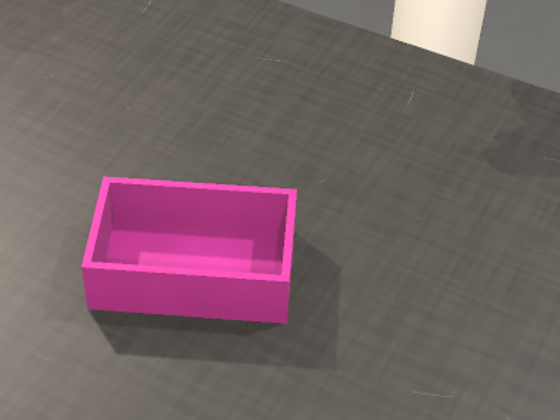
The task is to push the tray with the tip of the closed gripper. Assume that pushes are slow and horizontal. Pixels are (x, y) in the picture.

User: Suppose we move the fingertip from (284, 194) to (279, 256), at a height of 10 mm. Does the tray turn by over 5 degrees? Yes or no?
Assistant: Yes
